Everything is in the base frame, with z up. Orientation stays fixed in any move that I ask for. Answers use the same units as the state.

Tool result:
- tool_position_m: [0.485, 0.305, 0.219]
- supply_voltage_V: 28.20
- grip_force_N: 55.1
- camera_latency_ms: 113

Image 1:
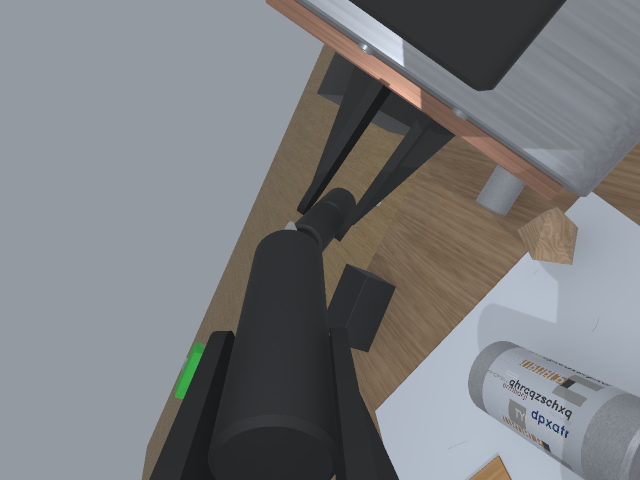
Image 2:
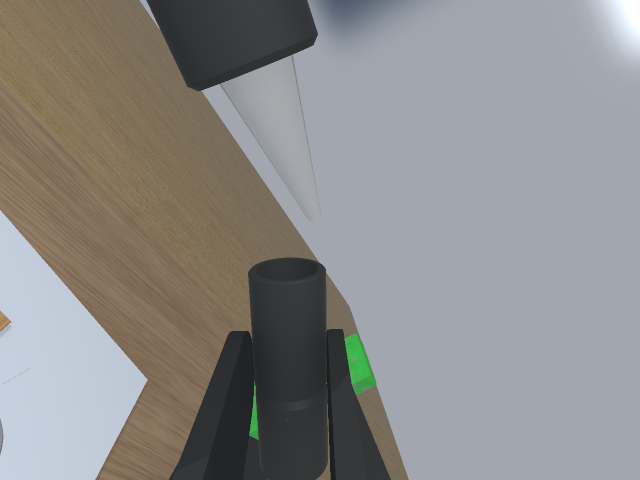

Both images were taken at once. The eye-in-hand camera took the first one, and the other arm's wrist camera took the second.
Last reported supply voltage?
28.20 V
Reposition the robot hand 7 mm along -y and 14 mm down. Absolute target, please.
[0.485, 0.298, 0.205]
